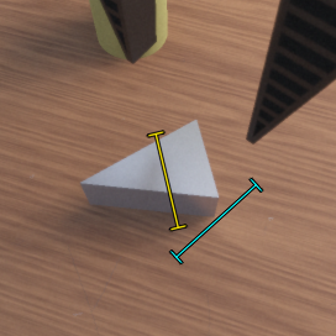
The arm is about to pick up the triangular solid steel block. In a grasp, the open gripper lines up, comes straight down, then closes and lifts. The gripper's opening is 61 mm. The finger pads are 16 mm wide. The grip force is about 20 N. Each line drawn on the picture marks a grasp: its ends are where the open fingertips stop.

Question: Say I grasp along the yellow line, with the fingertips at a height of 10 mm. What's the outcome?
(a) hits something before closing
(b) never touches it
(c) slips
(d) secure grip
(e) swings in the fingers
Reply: d
